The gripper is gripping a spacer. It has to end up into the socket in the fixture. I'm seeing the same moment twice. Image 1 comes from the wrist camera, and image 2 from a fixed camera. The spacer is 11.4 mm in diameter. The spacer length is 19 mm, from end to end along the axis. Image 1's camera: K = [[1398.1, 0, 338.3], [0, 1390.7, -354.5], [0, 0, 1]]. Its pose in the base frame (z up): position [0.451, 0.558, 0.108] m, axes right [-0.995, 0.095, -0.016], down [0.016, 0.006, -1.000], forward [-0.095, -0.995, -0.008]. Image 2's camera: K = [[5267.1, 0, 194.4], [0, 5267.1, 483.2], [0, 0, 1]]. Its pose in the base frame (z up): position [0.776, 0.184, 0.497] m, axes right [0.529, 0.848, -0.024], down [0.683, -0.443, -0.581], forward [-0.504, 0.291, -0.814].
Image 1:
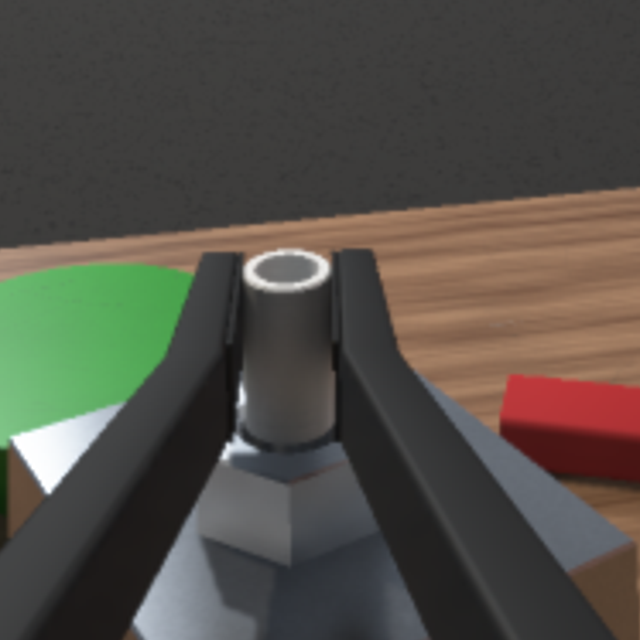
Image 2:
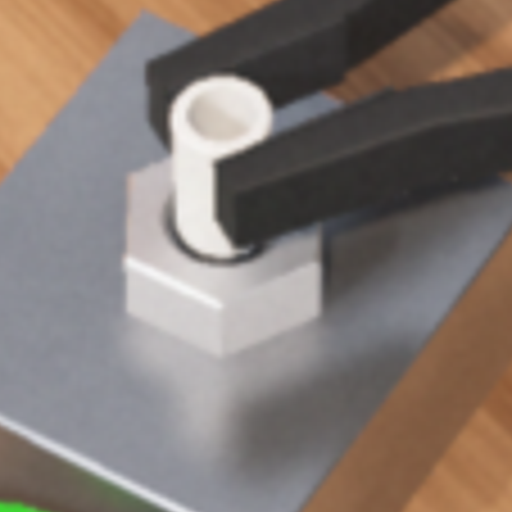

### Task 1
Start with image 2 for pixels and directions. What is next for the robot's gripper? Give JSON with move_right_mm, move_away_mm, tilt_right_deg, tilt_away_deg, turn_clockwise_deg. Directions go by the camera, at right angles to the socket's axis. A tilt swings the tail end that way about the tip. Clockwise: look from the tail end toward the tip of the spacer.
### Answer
{"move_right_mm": -0.1, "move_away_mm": 0.1, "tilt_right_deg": 0, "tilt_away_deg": 0, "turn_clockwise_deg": 0}
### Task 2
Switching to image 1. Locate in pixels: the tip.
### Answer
[289, 418]
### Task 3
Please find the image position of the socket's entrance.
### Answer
[290, 419]
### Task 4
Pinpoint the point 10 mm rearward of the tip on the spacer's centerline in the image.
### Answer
[288, 340]
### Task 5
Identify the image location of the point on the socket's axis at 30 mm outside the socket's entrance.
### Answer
[286, 184]
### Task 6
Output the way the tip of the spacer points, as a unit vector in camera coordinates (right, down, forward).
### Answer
[0.02, 1.00, 0.01]
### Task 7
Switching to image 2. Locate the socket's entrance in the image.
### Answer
[223, 217]
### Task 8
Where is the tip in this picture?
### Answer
[225, 217]
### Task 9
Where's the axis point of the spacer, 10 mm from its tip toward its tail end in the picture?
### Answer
[223, 164]
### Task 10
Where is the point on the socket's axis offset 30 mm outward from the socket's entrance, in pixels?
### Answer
[218, 53]
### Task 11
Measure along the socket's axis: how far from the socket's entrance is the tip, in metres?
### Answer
0.0001 m
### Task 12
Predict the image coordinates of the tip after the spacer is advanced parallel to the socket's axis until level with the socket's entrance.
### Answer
[225, 218]
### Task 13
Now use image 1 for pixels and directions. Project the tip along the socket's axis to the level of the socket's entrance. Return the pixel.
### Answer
[289, 419]
